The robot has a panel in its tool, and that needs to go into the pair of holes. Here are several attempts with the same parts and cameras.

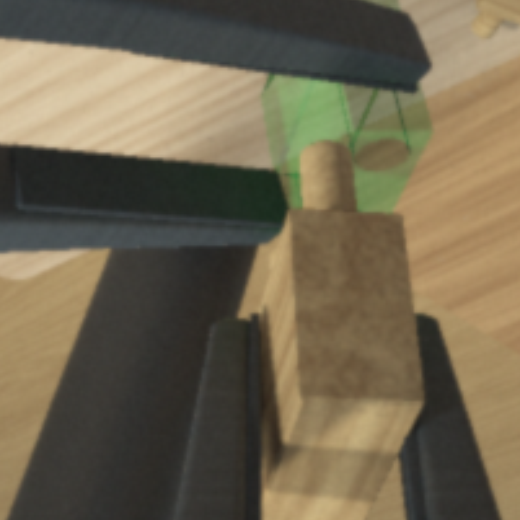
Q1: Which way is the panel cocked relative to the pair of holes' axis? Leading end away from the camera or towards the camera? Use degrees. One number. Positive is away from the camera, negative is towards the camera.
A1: 2
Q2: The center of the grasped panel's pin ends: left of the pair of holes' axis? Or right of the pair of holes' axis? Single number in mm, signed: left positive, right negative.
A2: 6.2
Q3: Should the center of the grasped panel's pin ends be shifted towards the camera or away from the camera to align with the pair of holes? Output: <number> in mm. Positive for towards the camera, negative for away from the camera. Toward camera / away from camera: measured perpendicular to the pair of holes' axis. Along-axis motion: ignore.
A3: -3.6
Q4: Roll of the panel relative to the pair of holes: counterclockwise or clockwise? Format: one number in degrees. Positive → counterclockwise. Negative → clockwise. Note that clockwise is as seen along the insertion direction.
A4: 4
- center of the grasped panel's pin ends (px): [309, 204]
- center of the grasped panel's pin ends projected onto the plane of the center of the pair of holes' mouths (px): [308, 200]

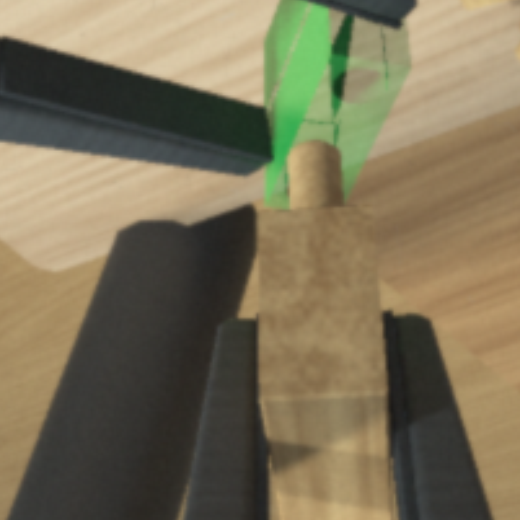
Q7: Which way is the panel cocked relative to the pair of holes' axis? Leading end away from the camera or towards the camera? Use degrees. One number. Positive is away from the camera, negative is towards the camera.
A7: 0
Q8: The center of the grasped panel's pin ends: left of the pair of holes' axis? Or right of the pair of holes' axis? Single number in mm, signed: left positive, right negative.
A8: 2.4
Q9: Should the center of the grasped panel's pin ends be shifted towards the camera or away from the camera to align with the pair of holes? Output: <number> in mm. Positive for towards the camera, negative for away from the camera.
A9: 3.1
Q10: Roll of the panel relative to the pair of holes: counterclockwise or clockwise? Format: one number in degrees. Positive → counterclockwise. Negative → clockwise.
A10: 19
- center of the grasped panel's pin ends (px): [319, 206]
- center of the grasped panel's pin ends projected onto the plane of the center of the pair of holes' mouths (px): [317, 155]

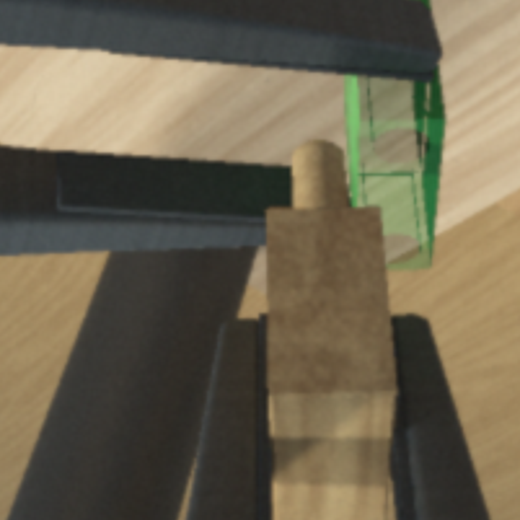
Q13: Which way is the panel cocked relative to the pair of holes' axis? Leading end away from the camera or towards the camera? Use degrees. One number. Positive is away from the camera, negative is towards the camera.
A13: 0
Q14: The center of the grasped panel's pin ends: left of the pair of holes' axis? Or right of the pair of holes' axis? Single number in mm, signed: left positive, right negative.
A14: 10.2
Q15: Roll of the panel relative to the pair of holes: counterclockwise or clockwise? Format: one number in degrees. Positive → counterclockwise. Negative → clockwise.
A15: 0
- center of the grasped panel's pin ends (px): [318, 206]
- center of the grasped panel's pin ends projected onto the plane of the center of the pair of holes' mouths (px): [318, 201]

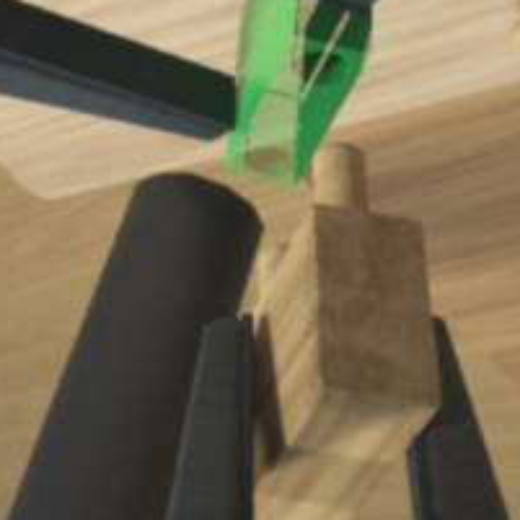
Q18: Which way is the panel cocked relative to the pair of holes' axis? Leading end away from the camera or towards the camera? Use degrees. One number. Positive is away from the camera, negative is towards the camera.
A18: 2
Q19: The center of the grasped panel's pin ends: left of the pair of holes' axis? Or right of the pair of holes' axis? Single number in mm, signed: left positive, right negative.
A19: -2.8
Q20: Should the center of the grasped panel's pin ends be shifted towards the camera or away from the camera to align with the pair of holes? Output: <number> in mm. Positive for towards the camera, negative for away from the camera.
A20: 1.0
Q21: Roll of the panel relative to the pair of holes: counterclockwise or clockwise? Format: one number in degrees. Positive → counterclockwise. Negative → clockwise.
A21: 0
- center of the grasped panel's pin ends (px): [309, 206]
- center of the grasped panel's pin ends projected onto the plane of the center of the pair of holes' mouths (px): [314, 122]

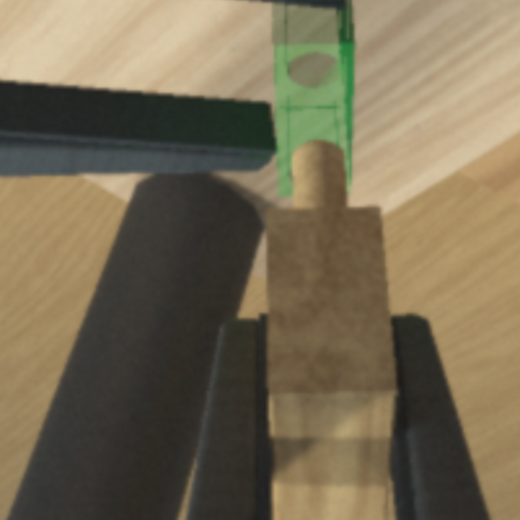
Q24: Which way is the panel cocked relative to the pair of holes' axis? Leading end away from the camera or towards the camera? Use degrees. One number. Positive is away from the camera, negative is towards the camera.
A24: 0
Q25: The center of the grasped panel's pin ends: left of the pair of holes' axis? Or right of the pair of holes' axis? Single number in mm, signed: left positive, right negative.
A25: 0.0
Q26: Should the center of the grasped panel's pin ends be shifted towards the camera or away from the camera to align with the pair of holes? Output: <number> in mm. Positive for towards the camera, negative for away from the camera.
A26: 0.0
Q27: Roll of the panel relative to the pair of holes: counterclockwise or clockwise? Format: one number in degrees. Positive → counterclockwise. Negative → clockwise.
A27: 0
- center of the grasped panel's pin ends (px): [318, 206]
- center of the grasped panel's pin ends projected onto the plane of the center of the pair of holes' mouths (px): [314, 124]

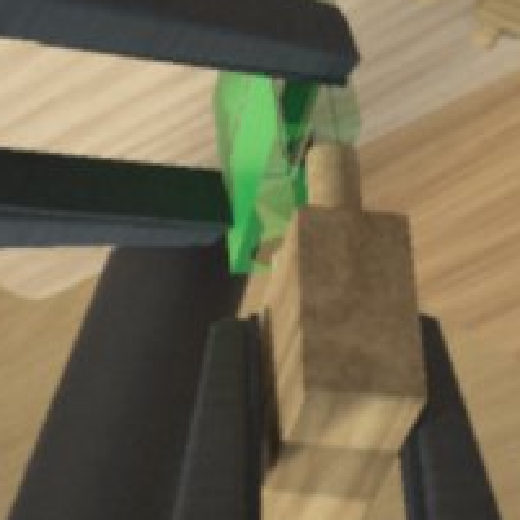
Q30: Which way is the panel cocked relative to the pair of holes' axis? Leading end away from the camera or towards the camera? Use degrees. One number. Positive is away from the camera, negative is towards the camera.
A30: 2
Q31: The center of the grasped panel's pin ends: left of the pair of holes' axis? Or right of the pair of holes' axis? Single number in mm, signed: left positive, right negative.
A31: -2.4
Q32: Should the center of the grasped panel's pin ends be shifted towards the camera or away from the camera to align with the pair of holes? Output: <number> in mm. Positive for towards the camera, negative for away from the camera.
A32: 0.7
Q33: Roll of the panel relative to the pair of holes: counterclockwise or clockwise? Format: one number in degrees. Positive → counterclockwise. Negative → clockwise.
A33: 0
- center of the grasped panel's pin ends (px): [313, 206]
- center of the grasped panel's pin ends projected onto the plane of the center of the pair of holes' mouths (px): [312, 203]
